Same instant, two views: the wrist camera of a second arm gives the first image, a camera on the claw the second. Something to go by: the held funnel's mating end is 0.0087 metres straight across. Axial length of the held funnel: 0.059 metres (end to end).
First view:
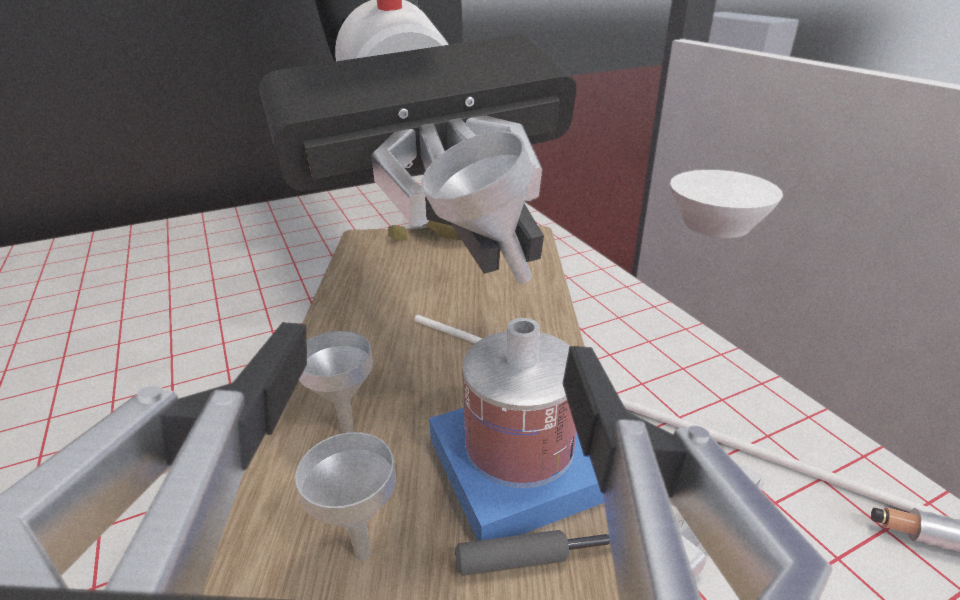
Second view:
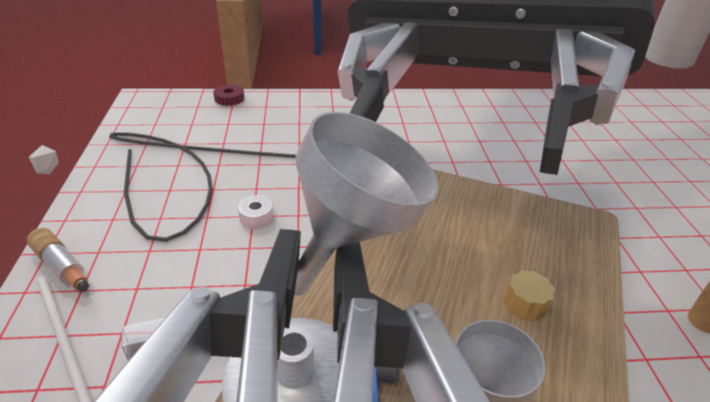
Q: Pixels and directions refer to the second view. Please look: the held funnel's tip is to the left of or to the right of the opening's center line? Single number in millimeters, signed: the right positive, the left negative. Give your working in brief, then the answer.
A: Tip at (296, 287), opening at (293, 344)
Gap along the axis ≈ 28.1 mm
Pushed straight in, it lands at (299, 336)
Its miss has a component of 6.4 px to the right
Scale that way ≈ 2.7 px/mm
Offset = 6.4 / 2.7 = 2.4 mm
So: 2.4

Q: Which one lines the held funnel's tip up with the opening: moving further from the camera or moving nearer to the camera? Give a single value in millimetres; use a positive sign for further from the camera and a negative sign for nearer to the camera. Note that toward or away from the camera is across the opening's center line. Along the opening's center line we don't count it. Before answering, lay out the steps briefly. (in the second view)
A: The second view: tip at (296, 287), opening at (293, 344)
The first view: tip at (524, 277), opening at (523, 327)
Let g be the gap along the axis, d the offset away from the second view's camera, and s the offset to the right in the second view
s ≈ 2.4 mm
In the second view it looks 18.4 mm out along the axis: 0.57 g + 0.82 d - 0.01 s = 18.4
In the first view it looks 20.9 mm out along the axis: 0.82 g - 0.47 d - 0.32 s = 20.9
Solving: g = 28.1 mm, d = 2.9 mm
So: -2.9

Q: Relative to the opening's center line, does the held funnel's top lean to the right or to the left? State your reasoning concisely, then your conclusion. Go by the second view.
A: Tip at (296, 287)
50 mm back along its center line: (362, 178)
If it were straight, that would be at (290, 167)
The difference has a component of 71.2 px to the right
At about 3.53 px/mm, that's 71.2 / 3.53 = 20.2 mm
Its top leans asin(20.2 / 50) = 24° that way, so its tip points to the left
So: Right

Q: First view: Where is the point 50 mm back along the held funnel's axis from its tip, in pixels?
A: (480, 183)

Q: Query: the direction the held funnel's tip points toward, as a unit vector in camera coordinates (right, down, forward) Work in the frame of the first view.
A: [0.37, 0.67, 0.64]

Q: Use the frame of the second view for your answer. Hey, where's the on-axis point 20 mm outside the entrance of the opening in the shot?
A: (291, 309)

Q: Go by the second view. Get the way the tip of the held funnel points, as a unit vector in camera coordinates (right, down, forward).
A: [-0.44, 0.72, 0.54]

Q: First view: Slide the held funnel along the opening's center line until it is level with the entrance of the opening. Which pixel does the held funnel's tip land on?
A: (522, 331)

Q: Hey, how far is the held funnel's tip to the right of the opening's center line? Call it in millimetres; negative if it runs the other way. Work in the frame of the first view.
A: -0.4

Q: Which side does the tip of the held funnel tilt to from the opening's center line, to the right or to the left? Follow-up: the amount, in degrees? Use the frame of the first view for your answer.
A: Right, 20 degrees

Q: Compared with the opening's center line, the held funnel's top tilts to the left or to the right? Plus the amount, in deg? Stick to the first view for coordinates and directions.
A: Left, 20 degrees
